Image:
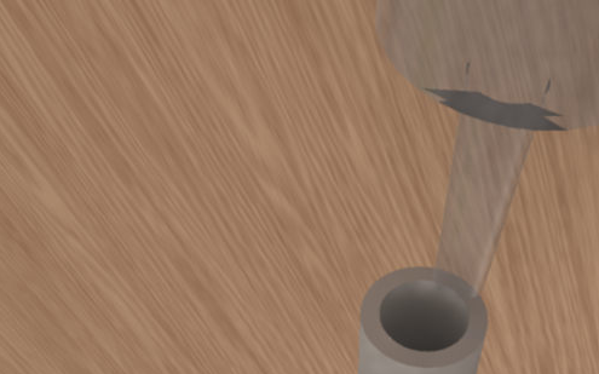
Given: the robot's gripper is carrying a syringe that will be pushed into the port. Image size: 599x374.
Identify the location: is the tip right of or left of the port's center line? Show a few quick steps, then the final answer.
Tip at (459, 278), port at (424, 314)
Gap along the axis ≈ 2.1 mm
Pushed straight in, it lands at (456, 295)
Its miss has a component of 28.5 px right
Scale that way ≈ 12.34 px/mm
Offset = 28.5 / 12.34 = 2.3 mm
So: right
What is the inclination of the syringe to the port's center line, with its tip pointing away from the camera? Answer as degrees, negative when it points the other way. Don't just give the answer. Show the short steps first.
If it were straight, the syringe would be seen about 41° from end-on
It's seen about 40° from end-on
Its tail end leans 41 - 40 = 1° toward the camera, so its tip points away from the camera
So: 1
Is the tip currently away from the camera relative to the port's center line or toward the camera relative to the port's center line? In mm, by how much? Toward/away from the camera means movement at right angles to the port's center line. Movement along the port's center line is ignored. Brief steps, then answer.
Tip at (459, 278), port at (424, 314)
Gap along the axis ≈ 2.1 mm
Pushed straight in, it lands at (456, 295)
Its miss has a component of 24.5 px away from the camera
Scale that way ≈ 9.58 px/mm
Offset = 24.5 / 9.58 = 2.6 mm
So: 2.6 mm away
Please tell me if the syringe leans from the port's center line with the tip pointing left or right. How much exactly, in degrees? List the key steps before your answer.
Tip at (459, 278)
20 mm back along its center line: (509, 71)
If it were straight, that would be at (498, 64)
The difference has a component of 12.1 px right
At about 16.55 px/mm, that's 12.1 / 16.55 = 0.7 mm
Its tail end leans asin(0.7 / 20) = 2° that way, so its tip points left
So: 2° left
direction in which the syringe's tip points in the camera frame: [-0.12, 0.56, 0.82]
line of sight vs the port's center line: 38°
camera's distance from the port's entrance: 6.7 cm
